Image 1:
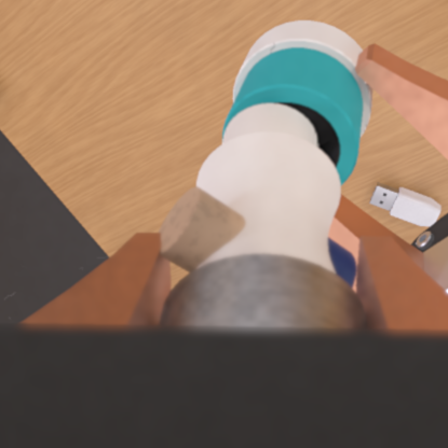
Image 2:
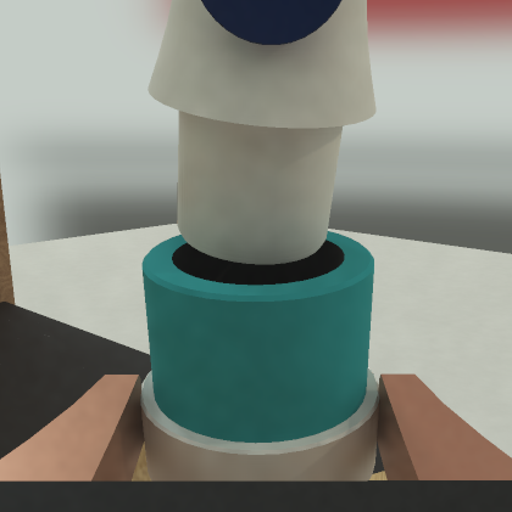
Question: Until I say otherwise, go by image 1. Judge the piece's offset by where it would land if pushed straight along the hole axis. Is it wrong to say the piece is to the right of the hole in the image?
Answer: Yes

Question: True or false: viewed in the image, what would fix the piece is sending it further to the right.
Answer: True

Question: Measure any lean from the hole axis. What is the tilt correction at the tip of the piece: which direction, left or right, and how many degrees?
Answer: Right, 8.7°

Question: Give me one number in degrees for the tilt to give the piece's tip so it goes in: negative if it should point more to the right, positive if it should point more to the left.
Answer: -8.7°

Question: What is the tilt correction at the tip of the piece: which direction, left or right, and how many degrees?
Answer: Right, 8.7°

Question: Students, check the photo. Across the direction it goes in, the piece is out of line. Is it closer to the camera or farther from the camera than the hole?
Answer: Closer

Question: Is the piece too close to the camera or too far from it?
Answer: Too close

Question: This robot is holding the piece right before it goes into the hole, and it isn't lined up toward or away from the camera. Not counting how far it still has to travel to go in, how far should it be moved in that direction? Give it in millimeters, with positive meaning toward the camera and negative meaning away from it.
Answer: -1 mm
